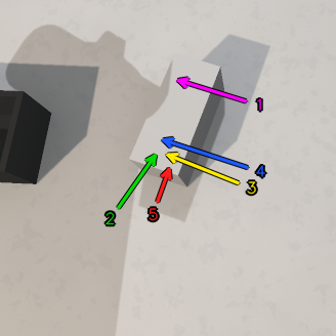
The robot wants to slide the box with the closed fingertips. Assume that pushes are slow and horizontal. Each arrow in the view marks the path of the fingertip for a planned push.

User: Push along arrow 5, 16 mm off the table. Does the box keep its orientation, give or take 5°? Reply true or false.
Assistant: true
